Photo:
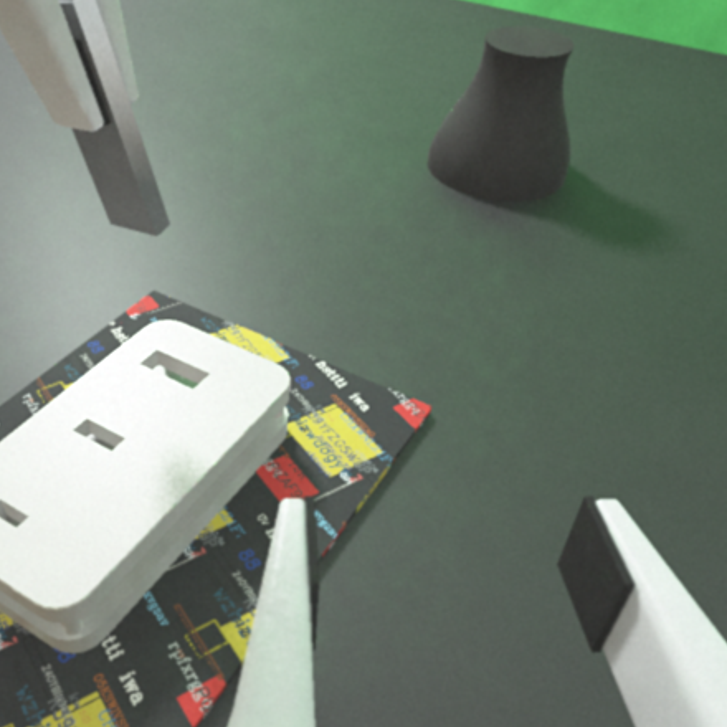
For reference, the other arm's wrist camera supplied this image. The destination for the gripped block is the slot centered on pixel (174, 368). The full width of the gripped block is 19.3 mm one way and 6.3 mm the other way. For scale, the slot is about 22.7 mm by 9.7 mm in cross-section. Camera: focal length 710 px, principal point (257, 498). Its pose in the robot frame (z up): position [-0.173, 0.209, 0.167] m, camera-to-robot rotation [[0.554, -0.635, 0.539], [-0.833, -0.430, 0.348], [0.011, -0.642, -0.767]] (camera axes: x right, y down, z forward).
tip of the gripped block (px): (140, 225)
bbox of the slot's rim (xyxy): [138, 348, 211, 389]
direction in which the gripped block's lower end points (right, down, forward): [0.20, 0.60, 0.78]
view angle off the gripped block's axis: 62°
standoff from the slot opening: 42.5 mm
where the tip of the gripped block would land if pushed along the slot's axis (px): (155, 343)
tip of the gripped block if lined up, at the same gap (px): (162, 250)
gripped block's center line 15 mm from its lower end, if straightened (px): (134, 175)

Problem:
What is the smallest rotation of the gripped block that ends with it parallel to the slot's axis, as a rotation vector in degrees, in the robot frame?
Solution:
[9, 9, 0]

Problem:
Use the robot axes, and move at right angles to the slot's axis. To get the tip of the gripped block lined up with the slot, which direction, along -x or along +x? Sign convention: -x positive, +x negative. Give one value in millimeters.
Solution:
6.9

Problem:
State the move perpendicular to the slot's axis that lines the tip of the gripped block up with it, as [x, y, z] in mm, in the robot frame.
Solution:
[-6.9, -13.7, 0.0]

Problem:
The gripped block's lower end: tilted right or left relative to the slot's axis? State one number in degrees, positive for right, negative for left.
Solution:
13

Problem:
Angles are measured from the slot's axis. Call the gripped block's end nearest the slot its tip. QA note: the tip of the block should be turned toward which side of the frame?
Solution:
Left

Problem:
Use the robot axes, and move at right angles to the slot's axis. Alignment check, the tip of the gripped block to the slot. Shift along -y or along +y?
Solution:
-y

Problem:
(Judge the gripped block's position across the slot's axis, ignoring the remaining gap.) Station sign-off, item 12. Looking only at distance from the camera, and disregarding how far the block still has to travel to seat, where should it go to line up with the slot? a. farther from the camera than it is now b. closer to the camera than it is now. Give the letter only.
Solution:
b

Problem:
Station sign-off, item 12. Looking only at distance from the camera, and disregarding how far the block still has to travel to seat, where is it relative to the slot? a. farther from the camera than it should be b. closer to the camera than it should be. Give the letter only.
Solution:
a

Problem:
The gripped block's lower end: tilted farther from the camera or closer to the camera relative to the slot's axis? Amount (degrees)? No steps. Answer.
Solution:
0°
